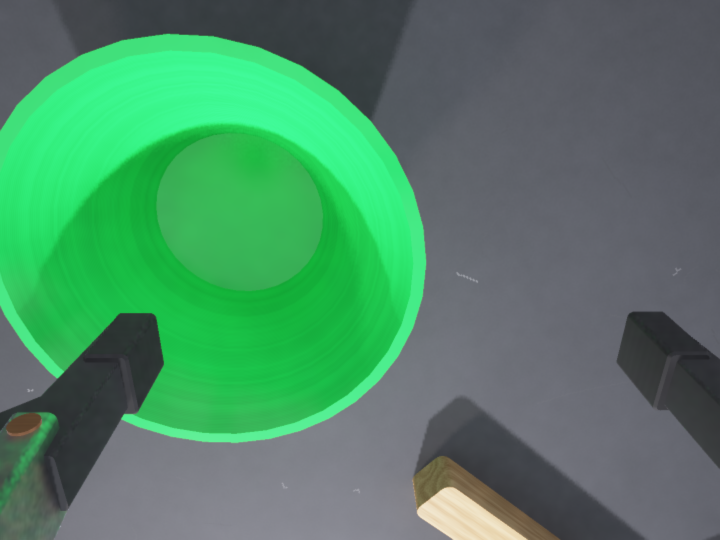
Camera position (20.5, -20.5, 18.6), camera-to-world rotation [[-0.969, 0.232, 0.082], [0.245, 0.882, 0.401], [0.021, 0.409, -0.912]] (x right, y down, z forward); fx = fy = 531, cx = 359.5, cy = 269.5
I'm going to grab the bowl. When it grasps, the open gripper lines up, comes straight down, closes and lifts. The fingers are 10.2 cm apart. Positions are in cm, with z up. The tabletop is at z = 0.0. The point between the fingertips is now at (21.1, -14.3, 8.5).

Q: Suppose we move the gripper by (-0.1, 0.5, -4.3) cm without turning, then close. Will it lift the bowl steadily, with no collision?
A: No

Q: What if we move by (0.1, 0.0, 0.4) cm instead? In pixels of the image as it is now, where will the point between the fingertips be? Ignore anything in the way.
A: (390, 348)

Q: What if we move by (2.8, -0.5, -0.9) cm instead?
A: (272, 328)
